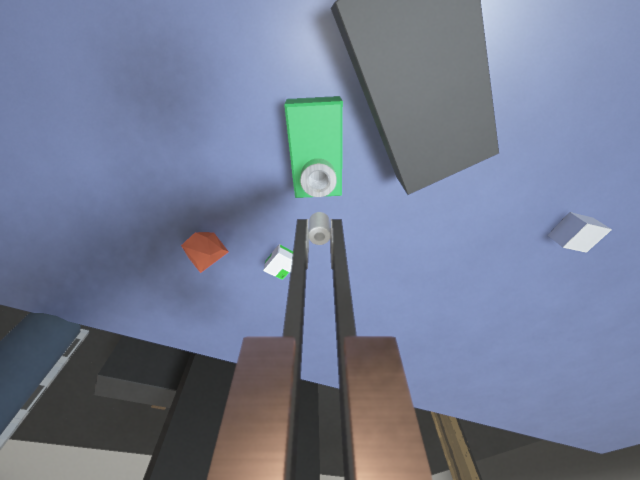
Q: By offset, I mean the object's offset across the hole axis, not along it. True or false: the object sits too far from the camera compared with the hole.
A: True

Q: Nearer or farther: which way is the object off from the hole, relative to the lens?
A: Farther

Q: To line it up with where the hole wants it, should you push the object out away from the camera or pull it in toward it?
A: Pull in
